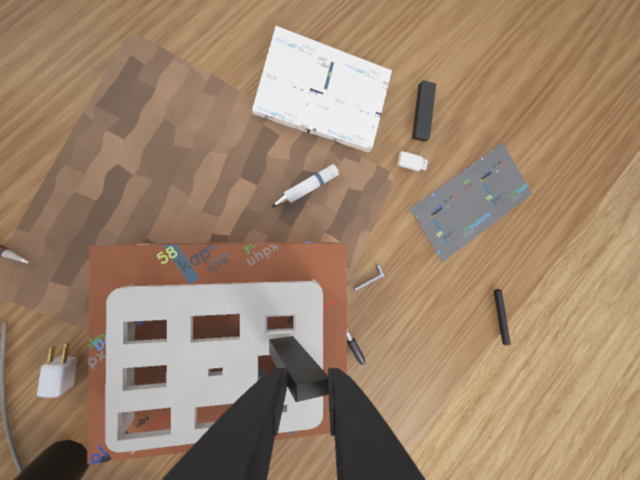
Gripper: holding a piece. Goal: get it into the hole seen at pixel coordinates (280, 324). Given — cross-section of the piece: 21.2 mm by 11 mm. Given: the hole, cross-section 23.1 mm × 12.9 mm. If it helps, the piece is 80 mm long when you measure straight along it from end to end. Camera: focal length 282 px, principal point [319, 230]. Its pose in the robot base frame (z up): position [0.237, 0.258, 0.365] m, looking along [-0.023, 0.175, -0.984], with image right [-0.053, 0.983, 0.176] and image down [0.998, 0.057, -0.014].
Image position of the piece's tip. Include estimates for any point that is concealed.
[280, 343]
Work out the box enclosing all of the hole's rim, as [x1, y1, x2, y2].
[267, 316, 293, 332]
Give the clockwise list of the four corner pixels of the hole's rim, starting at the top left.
[267, 317], [293, 316], [293, 330], [267, 332]
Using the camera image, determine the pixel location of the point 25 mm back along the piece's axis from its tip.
[288, 354]
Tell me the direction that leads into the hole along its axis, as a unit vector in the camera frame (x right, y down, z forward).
[-0.18, 0.01, 0.98]
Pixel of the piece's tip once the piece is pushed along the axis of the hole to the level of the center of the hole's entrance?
[280, 342]
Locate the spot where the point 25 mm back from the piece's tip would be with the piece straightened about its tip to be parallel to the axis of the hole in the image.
[282, 356]
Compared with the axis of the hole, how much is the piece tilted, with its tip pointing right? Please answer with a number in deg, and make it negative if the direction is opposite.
-11
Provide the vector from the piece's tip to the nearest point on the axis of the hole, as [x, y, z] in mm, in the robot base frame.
[-15.7, -1.0, 0.0]
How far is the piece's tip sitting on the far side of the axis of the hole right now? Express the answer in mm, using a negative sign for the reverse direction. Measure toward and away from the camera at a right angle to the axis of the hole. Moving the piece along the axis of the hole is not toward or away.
15.6
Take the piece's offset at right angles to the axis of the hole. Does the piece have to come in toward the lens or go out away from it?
in
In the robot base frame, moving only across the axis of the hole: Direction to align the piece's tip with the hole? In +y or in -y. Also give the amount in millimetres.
1.0 mm -y
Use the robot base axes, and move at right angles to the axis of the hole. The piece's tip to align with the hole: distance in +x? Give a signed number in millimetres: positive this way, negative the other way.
-15.7
